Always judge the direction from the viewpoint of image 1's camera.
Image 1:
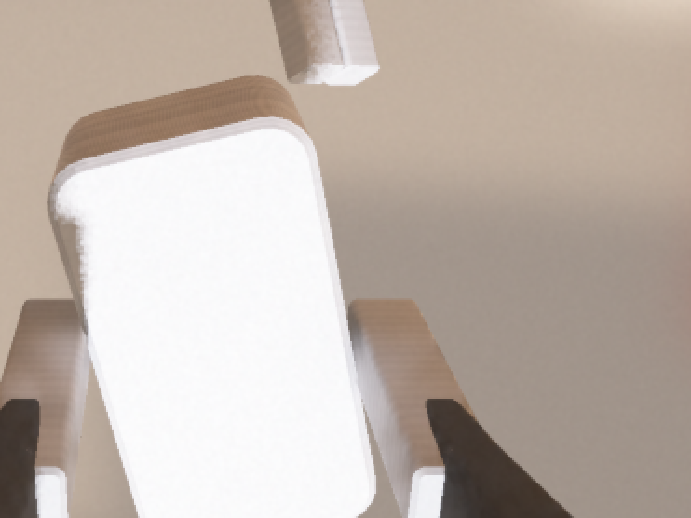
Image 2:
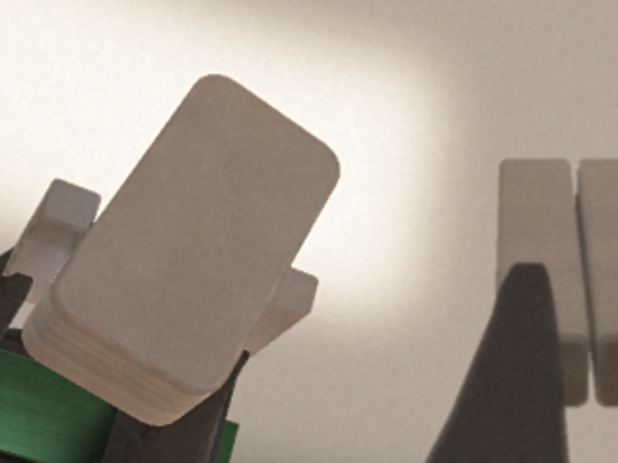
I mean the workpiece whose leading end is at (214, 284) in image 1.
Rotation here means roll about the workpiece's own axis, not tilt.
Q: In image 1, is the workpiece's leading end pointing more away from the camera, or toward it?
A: Away
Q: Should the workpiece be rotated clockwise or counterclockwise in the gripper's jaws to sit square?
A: Clockwise
